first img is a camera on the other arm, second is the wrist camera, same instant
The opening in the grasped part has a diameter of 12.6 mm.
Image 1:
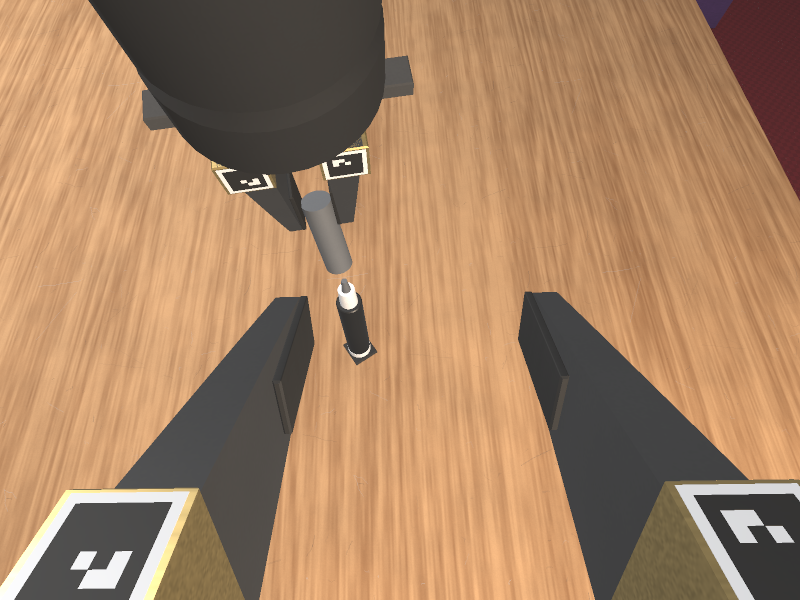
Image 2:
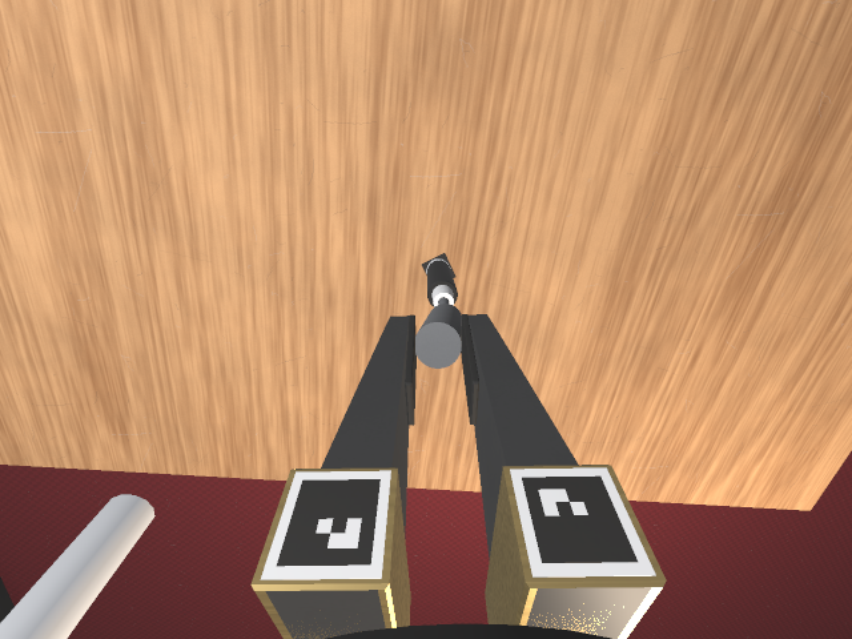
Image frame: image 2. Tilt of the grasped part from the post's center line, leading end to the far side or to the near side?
Far side
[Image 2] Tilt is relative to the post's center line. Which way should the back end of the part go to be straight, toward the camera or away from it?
Away from the camera, by 9°.
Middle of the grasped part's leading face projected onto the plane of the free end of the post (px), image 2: (443, 308)
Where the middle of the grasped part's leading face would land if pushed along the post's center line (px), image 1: (343, 281)
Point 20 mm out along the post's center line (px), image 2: (446, 321)
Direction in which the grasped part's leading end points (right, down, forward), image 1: [0.14, 0.60, 0.79]
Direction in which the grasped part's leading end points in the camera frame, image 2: [0.10, -0.17, 0.98]
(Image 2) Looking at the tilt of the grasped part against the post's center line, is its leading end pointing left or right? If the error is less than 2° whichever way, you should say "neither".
Right
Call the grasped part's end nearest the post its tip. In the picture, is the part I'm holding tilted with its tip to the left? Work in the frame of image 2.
No
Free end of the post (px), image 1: (344, 280)
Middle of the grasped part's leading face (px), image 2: (445, 320)
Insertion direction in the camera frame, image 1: [0.02, 0.50, 0.87]
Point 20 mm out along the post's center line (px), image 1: (339, 261)
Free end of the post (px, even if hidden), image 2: (444, 308)
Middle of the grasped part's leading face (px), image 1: (339, 264)
